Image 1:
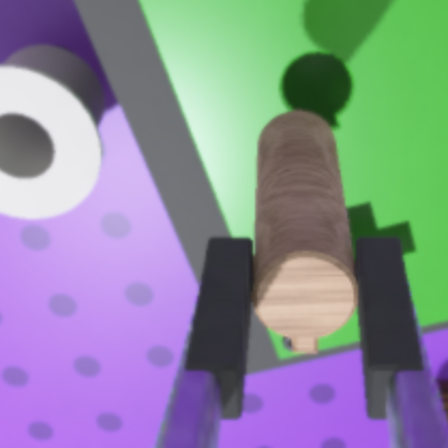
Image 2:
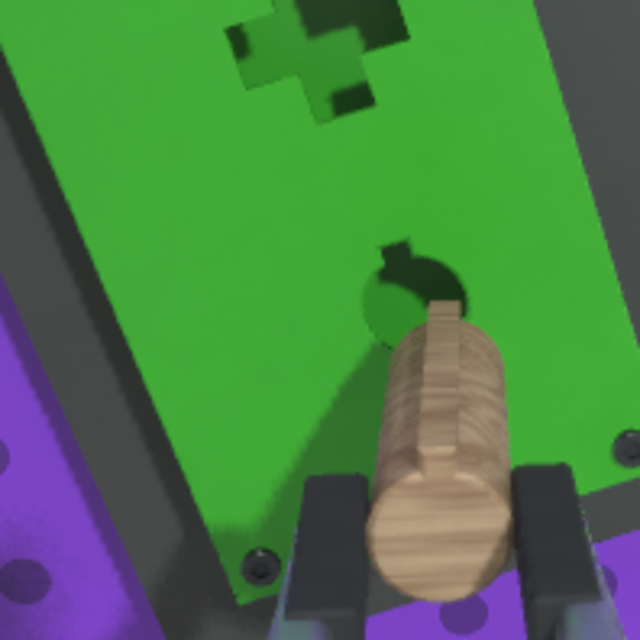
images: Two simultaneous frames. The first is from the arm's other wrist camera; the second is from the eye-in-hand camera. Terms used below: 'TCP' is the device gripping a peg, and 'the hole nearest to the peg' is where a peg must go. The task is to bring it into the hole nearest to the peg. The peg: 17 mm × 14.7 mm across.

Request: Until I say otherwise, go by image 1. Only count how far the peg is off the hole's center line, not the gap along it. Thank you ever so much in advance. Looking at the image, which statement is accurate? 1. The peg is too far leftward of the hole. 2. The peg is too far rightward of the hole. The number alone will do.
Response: 1
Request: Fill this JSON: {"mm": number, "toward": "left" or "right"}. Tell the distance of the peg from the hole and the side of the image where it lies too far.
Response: {"mm": 4, "toward": "left"}
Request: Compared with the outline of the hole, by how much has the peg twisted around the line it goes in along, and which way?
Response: Clockwise, 16°.
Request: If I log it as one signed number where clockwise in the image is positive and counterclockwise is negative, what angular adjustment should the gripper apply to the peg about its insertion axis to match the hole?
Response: -16°
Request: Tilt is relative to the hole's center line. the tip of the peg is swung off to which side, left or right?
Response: left
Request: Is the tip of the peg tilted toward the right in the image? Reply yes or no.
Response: no
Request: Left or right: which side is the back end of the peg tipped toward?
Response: Right
